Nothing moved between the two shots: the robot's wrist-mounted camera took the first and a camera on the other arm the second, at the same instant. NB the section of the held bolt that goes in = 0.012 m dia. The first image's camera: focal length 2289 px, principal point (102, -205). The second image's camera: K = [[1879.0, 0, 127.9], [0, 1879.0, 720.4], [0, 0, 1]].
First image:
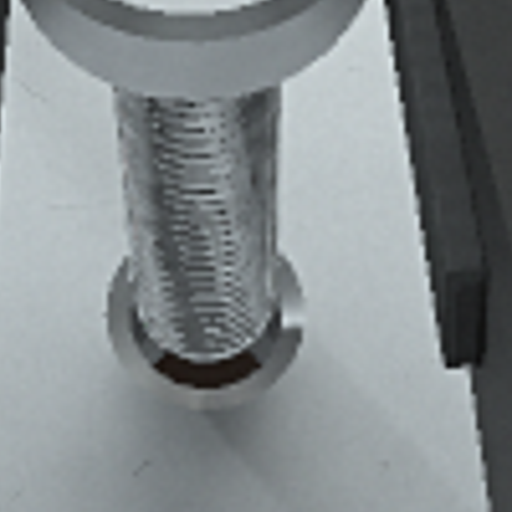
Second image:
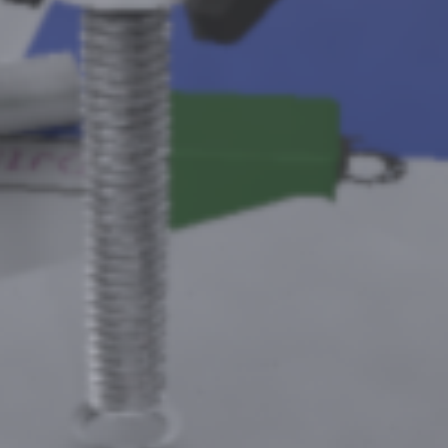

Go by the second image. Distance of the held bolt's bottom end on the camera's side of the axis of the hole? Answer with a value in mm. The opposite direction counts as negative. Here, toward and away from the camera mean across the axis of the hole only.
0.0

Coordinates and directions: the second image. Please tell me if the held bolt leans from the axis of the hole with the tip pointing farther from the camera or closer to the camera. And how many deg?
0 degrees

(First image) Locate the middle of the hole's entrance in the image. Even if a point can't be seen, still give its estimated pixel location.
(205, 311)

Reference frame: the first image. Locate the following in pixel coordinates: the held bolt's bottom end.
(204, 295)

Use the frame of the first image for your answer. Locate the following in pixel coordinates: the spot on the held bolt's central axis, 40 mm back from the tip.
(197, 84)

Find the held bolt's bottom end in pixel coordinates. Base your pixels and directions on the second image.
(126, 399)

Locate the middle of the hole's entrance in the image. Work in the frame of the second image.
(125, 422)

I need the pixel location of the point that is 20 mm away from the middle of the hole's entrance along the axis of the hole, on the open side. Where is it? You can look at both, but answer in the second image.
(126, 300)

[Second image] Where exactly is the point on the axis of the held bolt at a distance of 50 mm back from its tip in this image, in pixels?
(126, 65)

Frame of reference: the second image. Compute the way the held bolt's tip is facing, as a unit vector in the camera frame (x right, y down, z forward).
[0.00, 0.77, 0.64]

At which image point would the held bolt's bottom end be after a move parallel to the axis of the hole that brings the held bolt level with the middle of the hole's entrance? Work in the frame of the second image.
(126, 422)

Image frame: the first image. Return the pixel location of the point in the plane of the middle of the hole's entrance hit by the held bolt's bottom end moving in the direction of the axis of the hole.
(205, 311)
